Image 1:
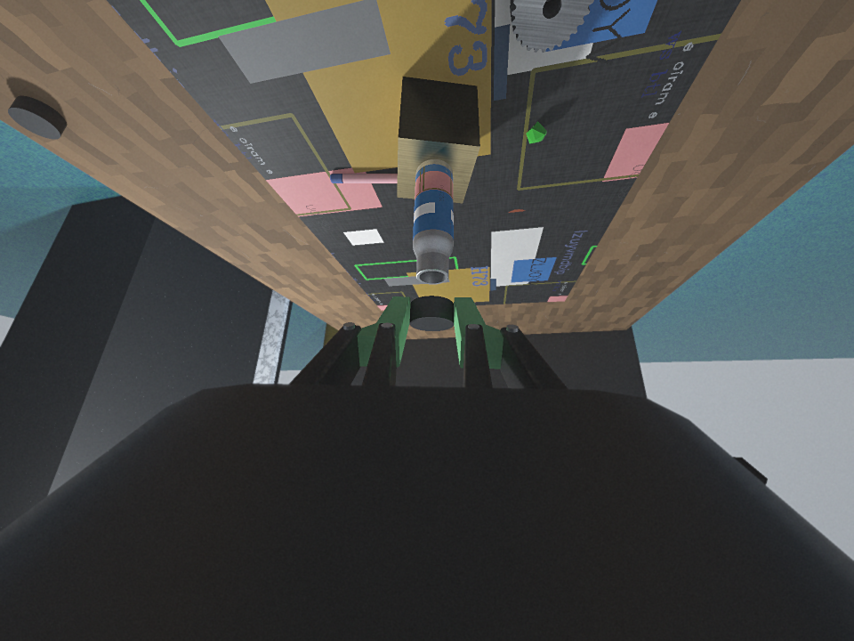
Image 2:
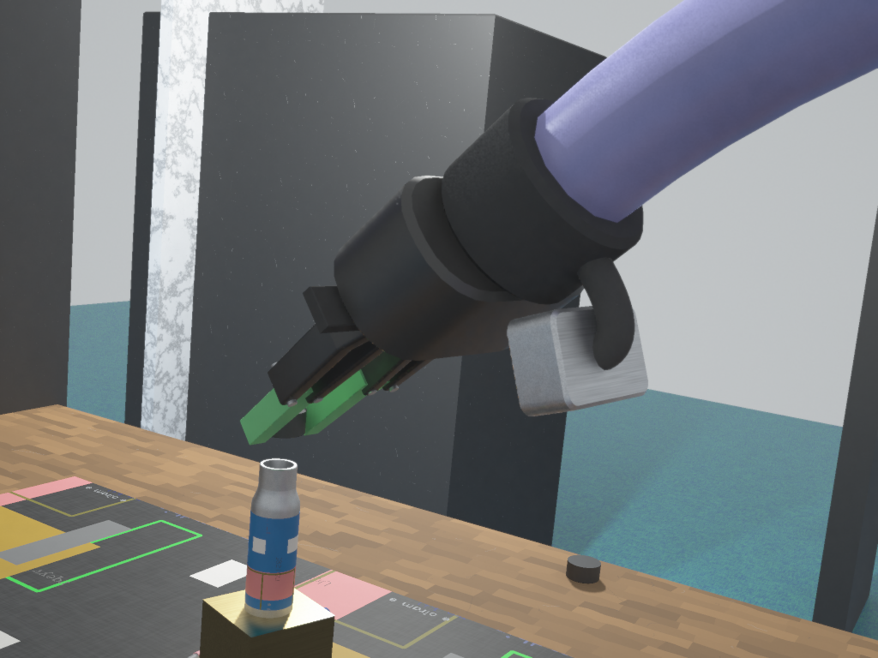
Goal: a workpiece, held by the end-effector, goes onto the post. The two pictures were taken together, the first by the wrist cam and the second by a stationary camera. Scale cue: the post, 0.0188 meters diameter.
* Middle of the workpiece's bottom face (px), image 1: (432, 304)
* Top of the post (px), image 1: (432, 277)
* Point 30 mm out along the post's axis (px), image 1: (431, 326)
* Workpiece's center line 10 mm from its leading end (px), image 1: (431, 321)
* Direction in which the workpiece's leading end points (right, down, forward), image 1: [0.02, -0.94, 0.34]
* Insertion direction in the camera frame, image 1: [0.02, -0.94, 0.34]
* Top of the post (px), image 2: (278, 464)
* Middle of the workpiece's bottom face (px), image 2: (280, 431)
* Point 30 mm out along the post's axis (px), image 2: (282, 406)
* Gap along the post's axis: 1.68 cm
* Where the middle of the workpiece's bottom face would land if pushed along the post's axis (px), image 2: (278, 464)
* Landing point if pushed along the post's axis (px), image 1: (432, 277)
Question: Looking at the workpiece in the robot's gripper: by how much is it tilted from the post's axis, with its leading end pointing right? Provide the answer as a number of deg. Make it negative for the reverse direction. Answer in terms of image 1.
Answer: 0.0
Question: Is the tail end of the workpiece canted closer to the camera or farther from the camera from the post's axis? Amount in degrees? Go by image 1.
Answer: 0.1 deg closer
